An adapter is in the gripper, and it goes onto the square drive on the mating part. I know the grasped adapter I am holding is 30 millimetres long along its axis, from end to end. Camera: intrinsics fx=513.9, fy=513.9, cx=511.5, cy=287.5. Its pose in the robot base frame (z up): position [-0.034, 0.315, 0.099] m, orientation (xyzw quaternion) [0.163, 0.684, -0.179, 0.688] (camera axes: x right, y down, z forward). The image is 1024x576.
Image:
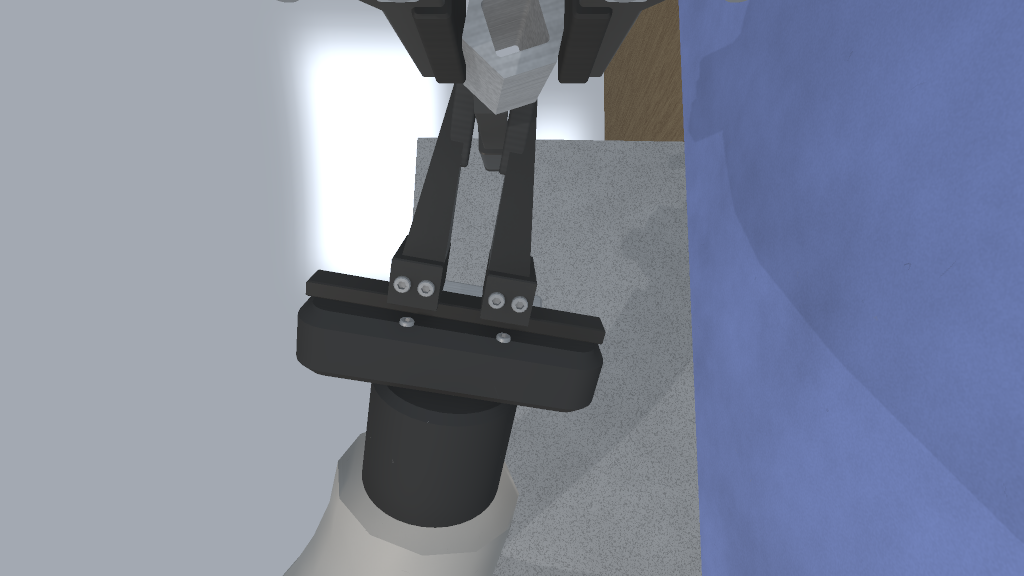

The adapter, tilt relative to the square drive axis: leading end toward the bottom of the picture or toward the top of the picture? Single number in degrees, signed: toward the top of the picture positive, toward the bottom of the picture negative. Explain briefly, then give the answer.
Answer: Leading end at [504, 72]
30 mm back along its center line: [515, 21]
If it were straight, that would be at [503, 22]
The difference has a component of 1.2 px toward the top of the picture
At about 6.07 px/mm, that's 1.2 / 6.07 = 0.2 mm
Its tail end leans asin(0.2 / 30) = 0° that way
=> 0

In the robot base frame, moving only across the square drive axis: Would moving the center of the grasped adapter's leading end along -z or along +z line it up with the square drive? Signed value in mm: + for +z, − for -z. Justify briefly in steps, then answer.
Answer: Move right ≈ -3.7 mm, along [0.01, -0.03, -1.00]
Move toward the bottom of the picture ≈ -0.4 mm, along [0.58, 0.82, -0.02]
z: -3.7 × -1.0 + -0.4 × -0.02 = 3.7 mm
=> 3.7

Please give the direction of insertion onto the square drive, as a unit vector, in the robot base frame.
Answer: [0.82, -0.58, 0.03]

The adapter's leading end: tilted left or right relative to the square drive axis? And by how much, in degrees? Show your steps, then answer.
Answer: Leading end at [504, 72]
30 mm back along its center line: [515, 21]
If it were straight, that would be at [503, 22]
The difference has a component of 11.8 px right
At about 5.74 px/mm, that's 11.8 / 5.74 = 2.1 mm
Its tail end leans asin(2.1 / 30) = 4° that way, so its leading end points left
=> left, 4°

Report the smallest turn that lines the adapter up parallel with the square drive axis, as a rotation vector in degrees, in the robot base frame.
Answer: [2, 3, 0]

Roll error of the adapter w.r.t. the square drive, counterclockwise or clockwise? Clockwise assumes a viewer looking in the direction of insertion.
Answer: counterclockwise

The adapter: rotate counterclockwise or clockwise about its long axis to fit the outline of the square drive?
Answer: clockwise

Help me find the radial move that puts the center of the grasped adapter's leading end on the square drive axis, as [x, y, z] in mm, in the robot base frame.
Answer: [-0.3, -0.2, 3.7]
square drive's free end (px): [490, 95]
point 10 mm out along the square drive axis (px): [489, 86]
